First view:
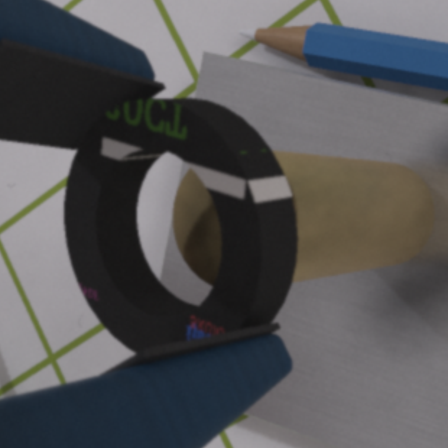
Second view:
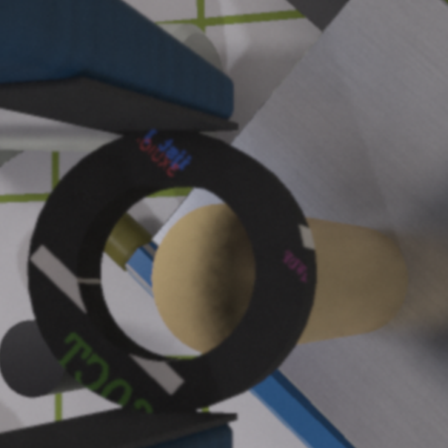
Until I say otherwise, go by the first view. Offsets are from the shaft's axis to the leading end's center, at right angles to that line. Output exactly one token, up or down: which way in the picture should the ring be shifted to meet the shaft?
up
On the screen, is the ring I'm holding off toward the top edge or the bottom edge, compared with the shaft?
bottom
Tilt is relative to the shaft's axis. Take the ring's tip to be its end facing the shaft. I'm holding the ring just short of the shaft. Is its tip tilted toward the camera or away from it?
Toward the camera.
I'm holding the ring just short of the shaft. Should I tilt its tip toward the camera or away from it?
Away from the camera.
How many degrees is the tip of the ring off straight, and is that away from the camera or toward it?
9°, toward the camera
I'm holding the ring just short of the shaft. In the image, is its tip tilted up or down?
Up
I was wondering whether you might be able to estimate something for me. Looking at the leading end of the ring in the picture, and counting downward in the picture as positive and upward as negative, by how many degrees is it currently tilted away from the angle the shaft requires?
-6°
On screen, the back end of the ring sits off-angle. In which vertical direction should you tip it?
Up
